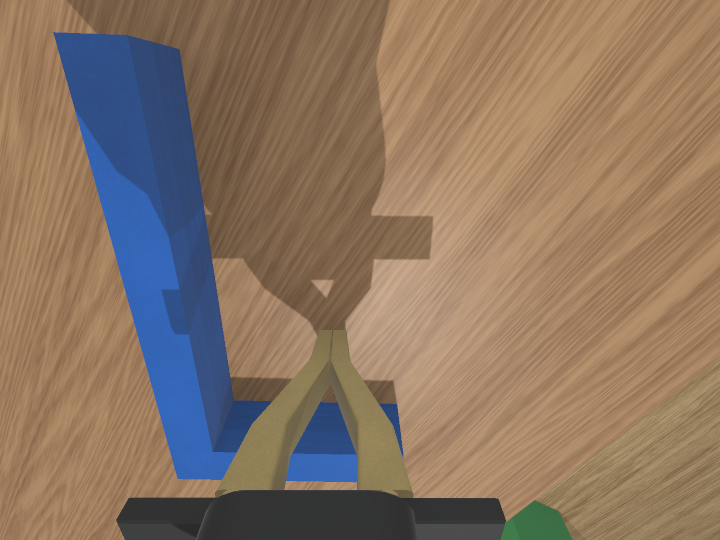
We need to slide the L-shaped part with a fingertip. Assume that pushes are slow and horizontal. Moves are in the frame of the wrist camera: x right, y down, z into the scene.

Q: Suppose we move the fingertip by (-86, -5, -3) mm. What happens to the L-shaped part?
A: It slides along with almost no turn.

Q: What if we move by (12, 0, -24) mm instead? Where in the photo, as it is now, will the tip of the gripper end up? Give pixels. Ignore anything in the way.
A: (361, 355)

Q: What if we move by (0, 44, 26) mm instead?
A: (337, 420)
